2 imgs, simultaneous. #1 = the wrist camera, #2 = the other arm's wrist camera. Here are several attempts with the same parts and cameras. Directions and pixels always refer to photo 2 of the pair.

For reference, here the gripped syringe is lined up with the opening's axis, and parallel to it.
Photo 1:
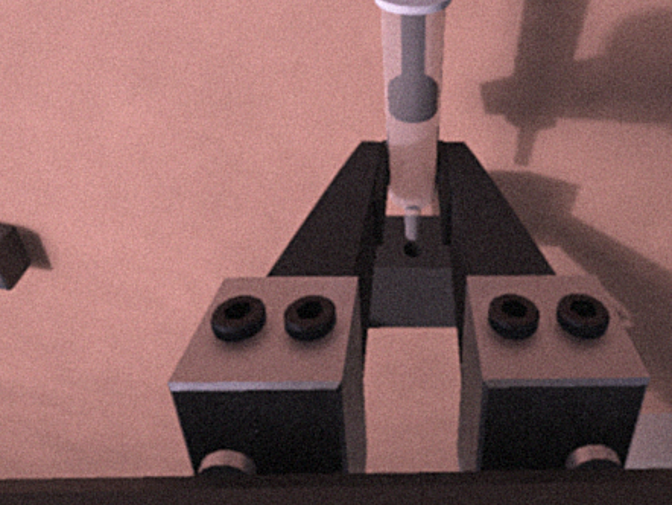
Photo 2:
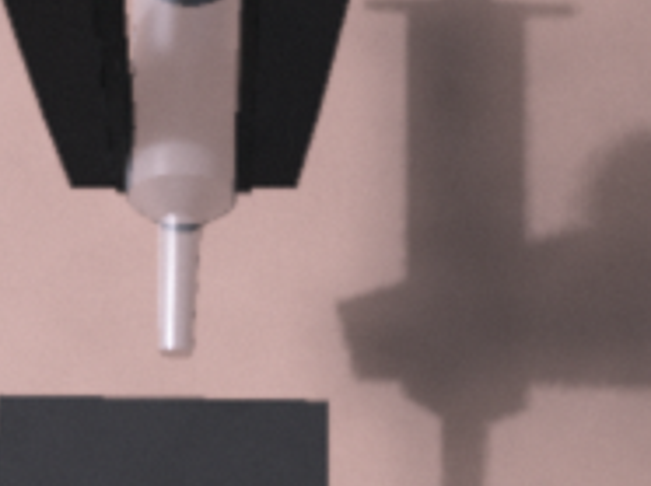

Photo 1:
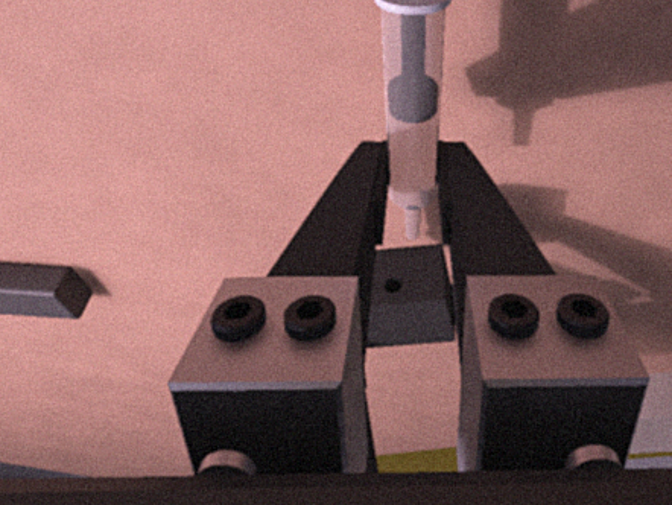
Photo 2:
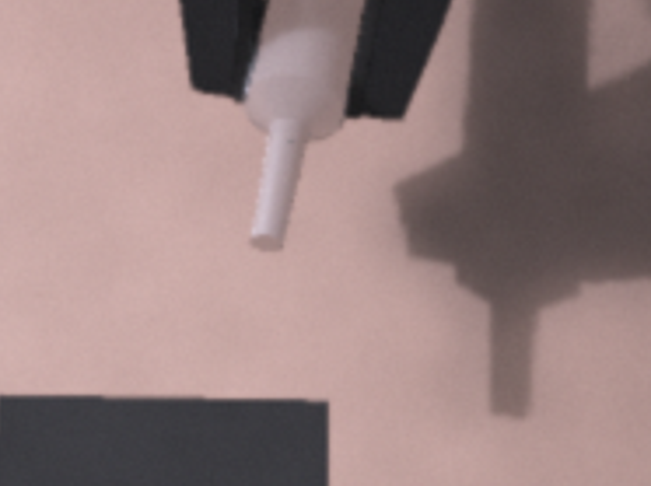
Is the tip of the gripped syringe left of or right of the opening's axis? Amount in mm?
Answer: right, 11 mm
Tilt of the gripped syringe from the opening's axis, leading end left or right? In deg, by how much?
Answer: left, 9.3°
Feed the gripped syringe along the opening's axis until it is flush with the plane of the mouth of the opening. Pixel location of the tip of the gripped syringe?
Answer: (262, 425)
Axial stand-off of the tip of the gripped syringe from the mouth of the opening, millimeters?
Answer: 23 mm

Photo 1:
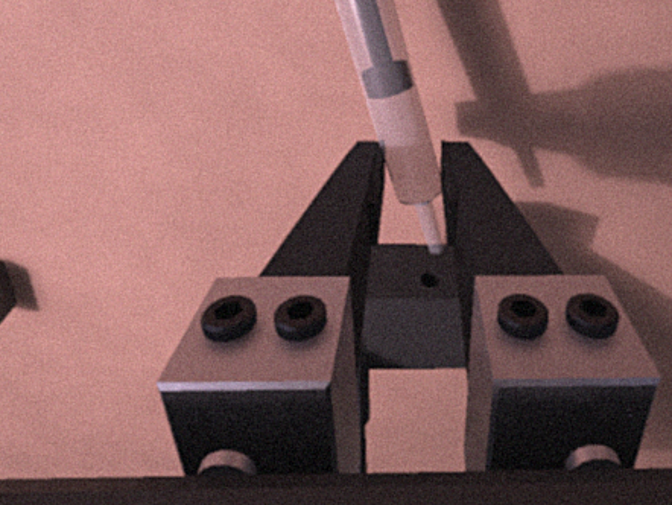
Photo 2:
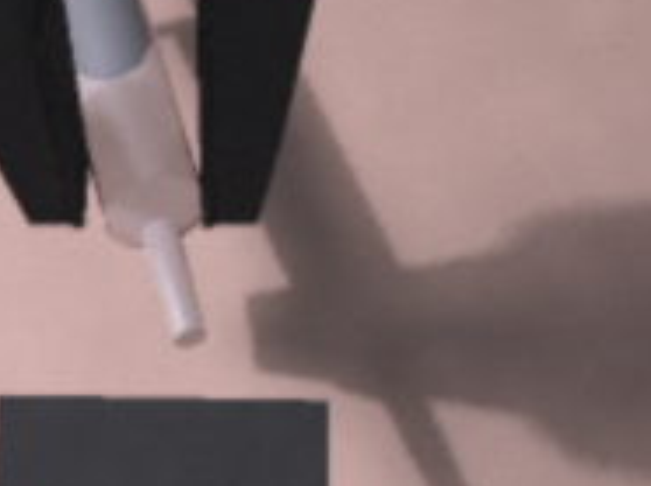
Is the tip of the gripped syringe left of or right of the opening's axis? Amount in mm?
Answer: right, 2 mm
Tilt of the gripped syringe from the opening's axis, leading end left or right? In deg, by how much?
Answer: right, 14.8°
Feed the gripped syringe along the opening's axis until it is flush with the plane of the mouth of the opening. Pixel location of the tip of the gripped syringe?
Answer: (187, 420)
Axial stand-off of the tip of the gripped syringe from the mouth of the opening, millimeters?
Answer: 10 mm

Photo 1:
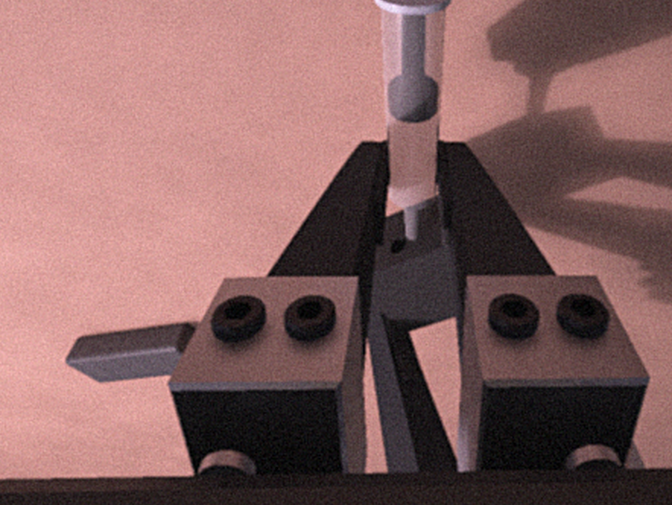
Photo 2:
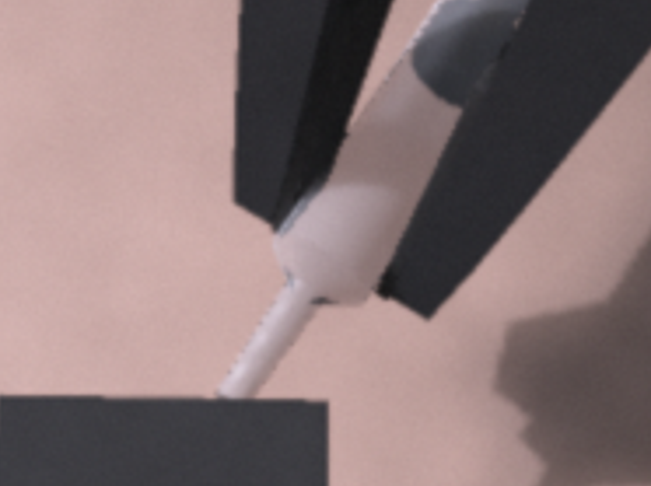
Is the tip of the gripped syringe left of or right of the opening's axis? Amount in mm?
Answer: right, 6 mm
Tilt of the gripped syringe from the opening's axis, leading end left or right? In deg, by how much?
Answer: left, 32.1°
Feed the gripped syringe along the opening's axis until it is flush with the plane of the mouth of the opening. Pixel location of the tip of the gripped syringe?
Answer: (228, 416)
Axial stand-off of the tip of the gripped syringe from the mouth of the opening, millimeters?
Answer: 2 mm

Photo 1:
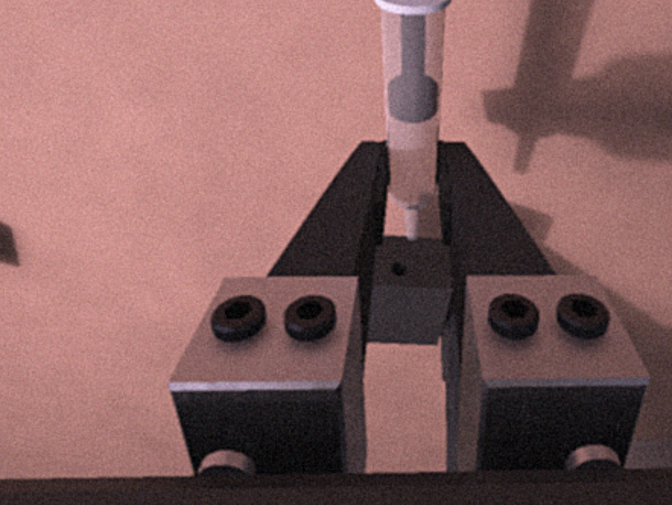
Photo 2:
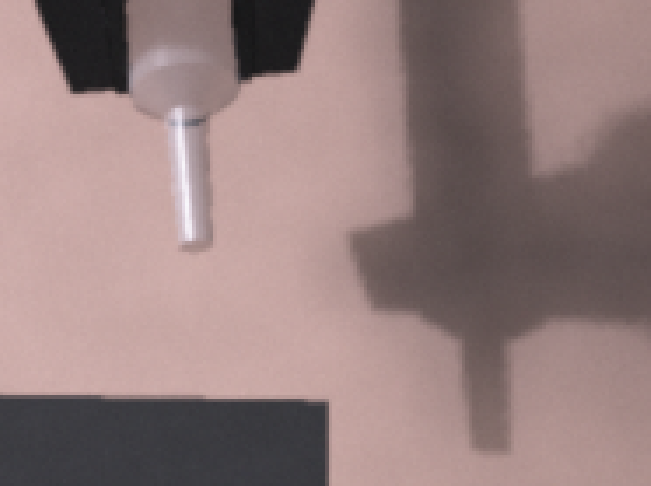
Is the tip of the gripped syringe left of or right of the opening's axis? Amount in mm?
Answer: right, 2 mm
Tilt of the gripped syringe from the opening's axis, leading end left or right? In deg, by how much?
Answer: right, 6.0°
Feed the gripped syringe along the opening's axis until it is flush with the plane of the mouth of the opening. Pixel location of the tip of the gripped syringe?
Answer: (191, 410)
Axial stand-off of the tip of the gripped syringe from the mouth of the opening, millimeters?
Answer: 20 mm

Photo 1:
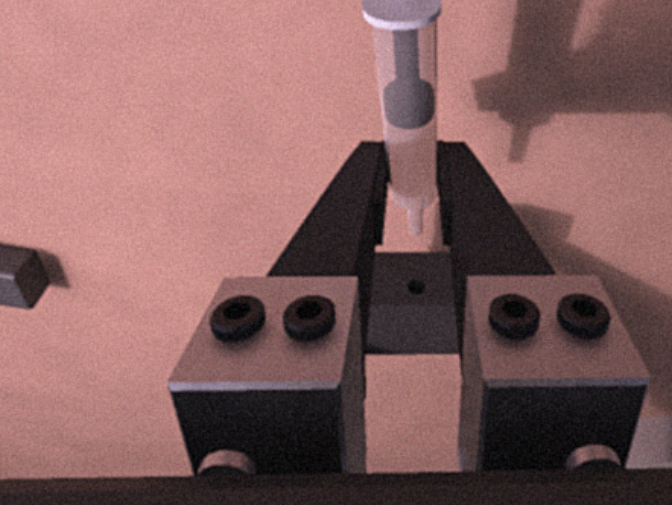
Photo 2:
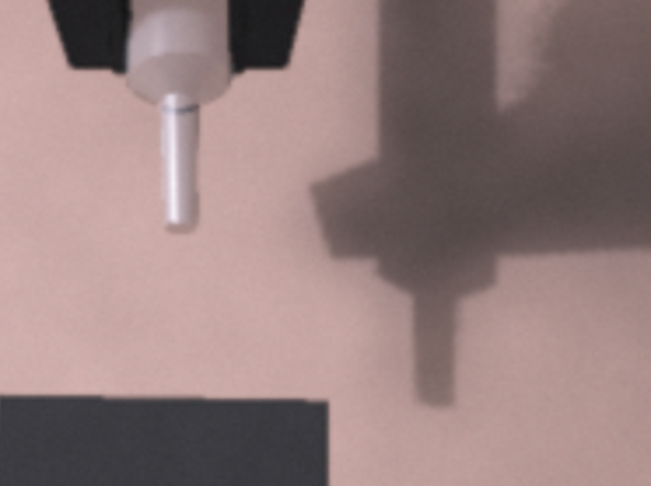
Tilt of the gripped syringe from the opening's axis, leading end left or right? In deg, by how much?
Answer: right, 2.4°
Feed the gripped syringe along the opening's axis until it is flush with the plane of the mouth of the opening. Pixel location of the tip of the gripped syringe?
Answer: (174, 424)
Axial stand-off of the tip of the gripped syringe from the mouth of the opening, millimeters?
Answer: 25 mm
